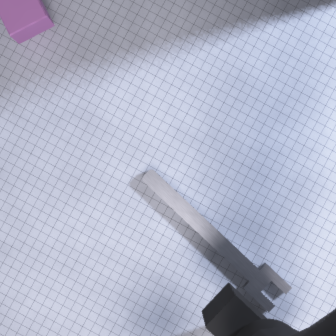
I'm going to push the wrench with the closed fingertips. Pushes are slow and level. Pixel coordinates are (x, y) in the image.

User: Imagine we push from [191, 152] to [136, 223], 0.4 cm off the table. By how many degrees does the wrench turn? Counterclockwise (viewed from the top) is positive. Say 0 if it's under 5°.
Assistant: 28
